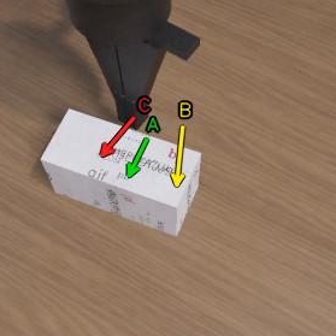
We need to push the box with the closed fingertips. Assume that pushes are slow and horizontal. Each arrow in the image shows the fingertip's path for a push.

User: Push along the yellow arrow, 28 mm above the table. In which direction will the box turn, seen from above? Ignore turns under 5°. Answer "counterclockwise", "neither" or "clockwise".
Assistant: clockwise
